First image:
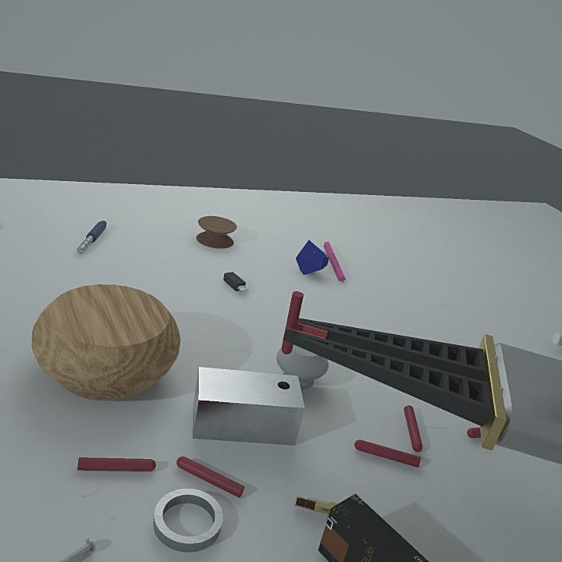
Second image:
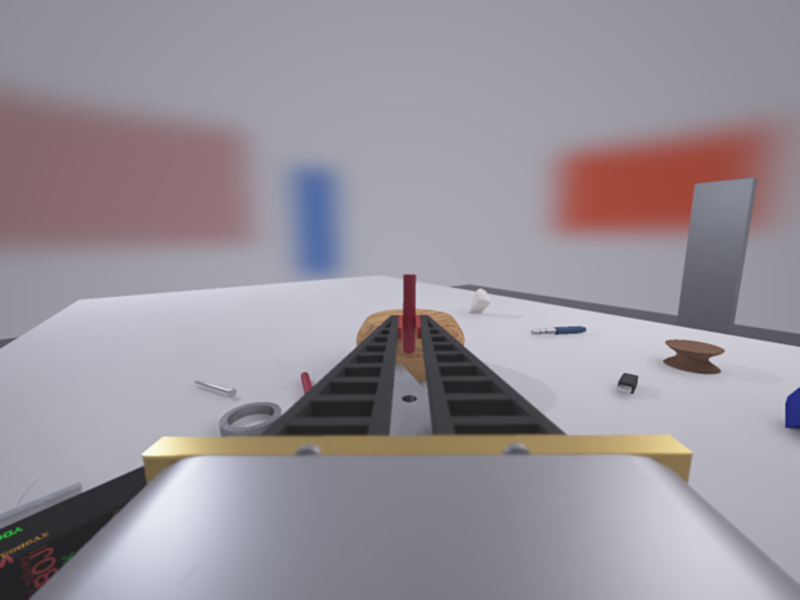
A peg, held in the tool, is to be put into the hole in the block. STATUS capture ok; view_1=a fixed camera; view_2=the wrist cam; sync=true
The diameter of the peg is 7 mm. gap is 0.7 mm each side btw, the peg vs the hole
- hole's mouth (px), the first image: [283, 385]
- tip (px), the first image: [285, 353]
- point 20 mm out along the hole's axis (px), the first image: [289, 360]
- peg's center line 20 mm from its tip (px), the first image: [291, 326]
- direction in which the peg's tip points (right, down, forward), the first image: [-0.17, 0.88, 0.44]
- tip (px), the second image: [409, 354]
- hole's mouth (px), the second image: [409, 398]
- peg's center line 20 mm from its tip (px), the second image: [409, 318]
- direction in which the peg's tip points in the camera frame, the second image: [0.00, 0.99, 0.15]
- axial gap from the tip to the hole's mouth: 24 mm
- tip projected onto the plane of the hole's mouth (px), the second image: [409, 395]
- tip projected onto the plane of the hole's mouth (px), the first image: [278, 383]
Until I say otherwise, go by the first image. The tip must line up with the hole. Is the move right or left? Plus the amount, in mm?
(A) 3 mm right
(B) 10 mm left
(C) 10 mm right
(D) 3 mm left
A
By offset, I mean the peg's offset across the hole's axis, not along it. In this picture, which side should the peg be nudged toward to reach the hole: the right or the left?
It should be nudged toward the right.
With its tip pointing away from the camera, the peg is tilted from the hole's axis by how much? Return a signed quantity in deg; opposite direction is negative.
-1
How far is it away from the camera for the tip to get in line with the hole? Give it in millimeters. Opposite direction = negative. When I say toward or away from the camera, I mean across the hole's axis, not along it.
0
